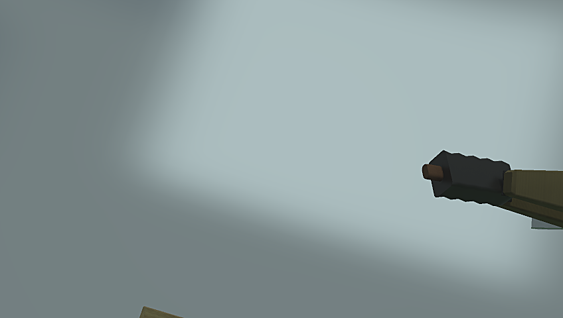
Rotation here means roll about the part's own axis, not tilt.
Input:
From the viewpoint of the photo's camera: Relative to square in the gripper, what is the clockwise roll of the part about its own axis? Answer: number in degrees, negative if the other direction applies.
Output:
-26

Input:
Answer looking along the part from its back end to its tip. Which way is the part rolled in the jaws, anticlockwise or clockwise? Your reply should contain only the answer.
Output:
Clockwise
